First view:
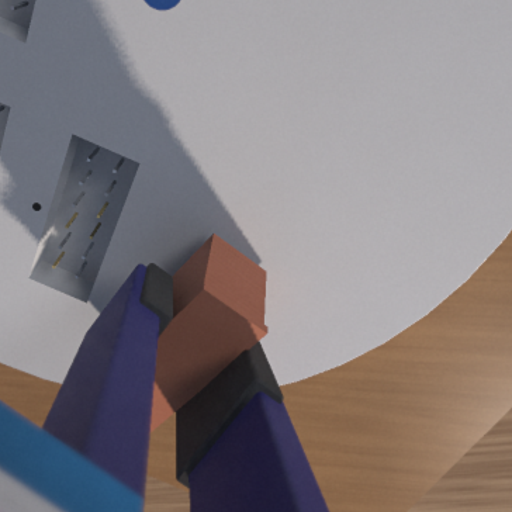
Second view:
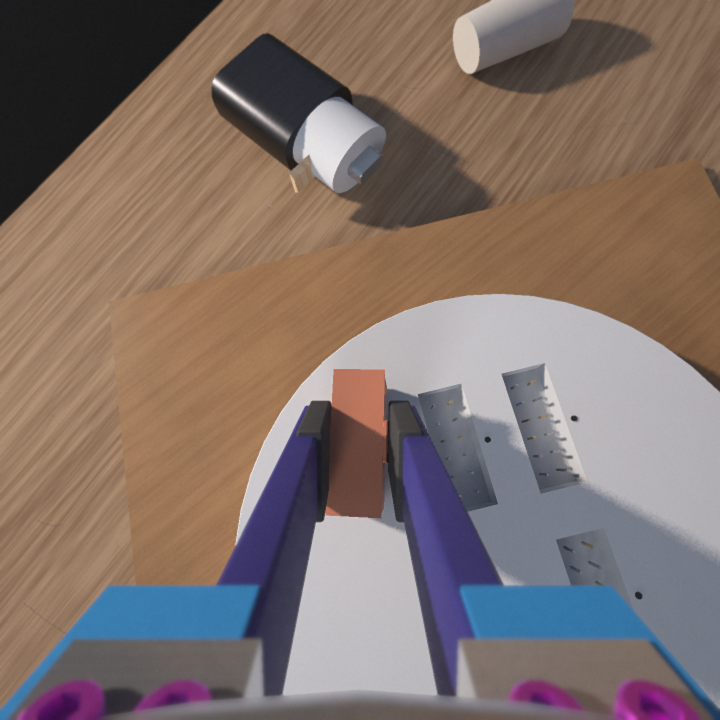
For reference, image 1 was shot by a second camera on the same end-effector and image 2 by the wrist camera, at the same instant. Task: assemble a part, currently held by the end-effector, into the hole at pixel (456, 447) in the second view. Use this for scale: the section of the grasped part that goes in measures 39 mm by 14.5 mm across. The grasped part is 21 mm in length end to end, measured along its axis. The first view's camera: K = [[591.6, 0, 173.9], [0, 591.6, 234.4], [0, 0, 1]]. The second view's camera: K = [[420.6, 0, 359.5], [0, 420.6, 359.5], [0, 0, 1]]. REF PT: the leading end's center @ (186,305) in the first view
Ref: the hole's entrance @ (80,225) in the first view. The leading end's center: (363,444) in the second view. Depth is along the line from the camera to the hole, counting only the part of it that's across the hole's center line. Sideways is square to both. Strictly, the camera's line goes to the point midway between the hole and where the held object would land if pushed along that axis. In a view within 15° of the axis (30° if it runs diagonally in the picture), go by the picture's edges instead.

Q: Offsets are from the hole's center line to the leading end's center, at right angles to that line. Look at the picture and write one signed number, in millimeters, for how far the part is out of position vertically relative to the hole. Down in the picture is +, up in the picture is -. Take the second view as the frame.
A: -0.9 mm
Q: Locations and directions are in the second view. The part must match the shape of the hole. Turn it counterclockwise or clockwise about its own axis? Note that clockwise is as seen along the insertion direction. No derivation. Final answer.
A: Counterclockwise
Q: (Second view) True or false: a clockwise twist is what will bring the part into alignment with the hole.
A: False
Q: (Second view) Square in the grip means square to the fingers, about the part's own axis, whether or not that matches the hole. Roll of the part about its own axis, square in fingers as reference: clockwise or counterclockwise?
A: Clockwise
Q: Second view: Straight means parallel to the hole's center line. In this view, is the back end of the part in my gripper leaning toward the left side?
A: Yes
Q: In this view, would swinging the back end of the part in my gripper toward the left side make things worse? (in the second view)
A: Yes
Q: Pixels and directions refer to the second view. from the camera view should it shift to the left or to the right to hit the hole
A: to the right
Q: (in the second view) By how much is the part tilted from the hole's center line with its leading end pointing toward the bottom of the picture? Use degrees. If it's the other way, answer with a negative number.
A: 1
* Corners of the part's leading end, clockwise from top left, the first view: (213,232), (266,270), (163,366), (115,335)
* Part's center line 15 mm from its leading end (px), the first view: (176,349)
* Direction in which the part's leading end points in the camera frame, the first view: [0.16, -0.51, 0.84]
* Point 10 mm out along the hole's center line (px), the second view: (462,446)
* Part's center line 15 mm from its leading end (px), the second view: (358,441)
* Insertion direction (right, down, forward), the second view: [0.05, 0.24, 0.97]
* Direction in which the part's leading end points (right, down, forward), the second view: [0.10, 0.25, 0.96]
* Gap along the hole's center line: 1.0 mm
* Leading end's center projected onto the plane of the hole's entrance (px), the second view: (363,444)
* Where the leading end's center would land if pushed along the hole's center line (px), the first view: (187,302)
